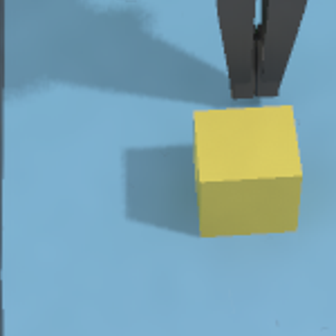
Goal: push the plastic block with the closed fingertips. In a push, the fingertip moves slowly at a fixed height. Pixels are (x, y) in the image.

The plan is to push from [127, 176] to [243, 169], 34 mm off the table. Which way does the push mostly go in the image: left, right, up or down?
right

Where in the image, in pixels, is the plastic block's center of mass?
[245, 172]

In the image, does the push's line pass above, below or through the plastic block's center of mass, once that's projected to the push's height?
Below it

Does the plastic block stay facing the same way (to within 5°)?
No
